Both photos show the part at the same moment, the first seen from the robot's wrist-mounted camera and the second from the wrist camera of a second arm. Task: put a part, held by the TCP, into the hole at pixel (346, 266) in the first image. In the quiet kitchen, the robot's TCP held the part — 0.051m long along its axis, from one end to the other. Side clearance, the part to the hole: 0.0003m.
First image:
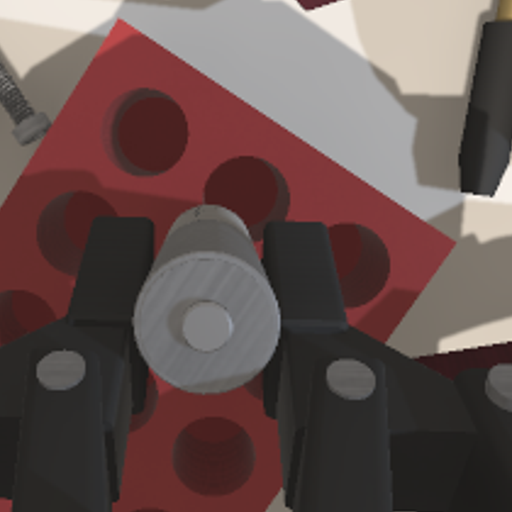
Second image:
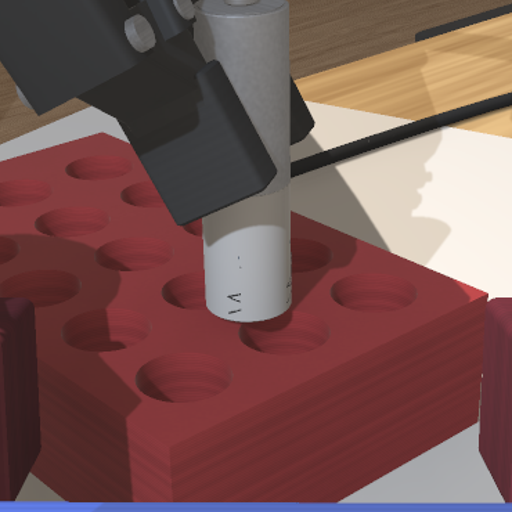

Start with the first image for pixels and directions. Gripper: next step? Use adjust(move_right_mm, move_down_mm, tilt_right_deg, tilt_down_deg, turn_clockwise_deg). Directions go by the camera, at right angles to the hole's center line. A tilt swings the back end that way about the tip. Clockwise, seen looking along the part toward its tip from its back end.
adjust(23.6, 3.5, 0, 0, 0)
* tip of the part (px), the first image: x=208, y=246
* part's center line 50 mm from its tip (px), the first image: x=206, y=324
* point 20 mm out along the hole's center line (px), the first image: x=374, y=291
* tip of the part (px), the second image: x=248, y=303
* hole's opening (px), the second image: x=184, y=376
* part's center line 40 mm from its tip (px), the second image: x=242, y=69
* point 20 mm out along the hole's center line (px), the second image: x=177, y=257
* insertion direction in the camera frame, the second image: [0.03, 0.87, 0.48]
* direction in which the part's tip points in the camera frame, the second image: [0.03, 0.87, 0.48]
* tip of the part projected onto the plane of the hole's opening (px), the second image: x=248, y=309
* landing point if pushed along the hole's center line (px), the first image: x=208, y=245
